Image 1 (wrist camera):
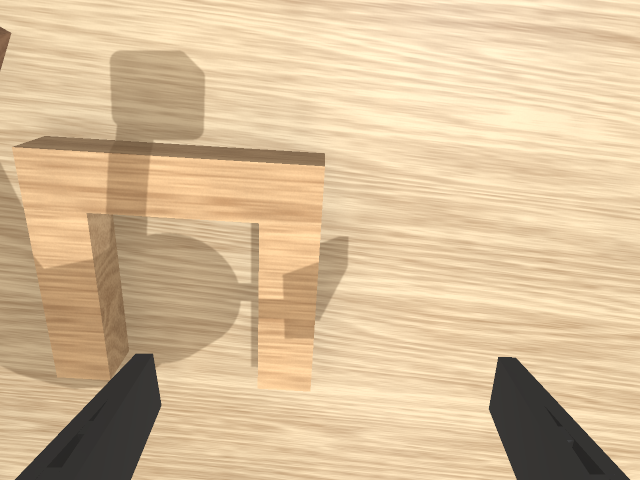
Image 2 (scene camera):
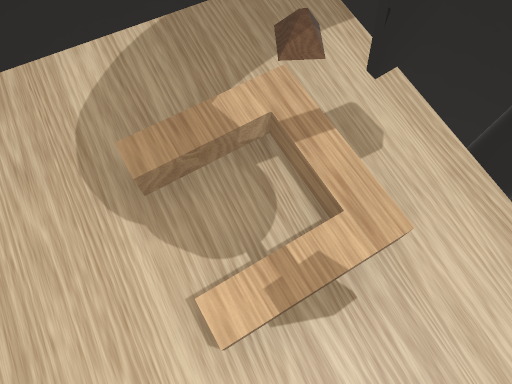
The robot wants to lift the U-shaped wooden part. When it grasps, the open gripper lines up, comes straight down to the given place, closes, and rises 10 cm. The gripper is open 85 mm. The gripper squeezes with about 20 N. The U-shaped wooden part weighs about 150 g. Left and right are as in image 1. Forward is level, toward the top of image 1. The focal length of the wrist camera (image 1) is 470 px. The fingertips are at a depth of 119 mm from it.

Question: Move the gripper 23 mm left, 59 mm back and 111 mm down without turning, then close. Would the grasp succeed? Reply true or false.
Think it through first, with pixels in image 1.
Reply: Open fingertips: (198, 329) and (362, 331)
Their height above the table: 22 mm
Way in: clear.
The fingers overlap it by 4 mm from their tips.
Width at the pads: 29 mm
Once gripped, the pads press on it head-on.
Weight: about 150 g
Center of mass: (183, 250), 66 mm horizontally from the middle of where it's gripped
The pads can hold that.
Answer: true

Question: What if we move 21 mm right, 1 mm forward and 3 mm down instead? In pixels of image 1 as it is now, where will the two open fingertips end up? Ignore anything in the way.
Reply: (239, 371) and (571, 374)

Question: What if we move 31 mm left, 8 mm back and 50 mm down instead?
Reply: (120, 305) and (356, 307)
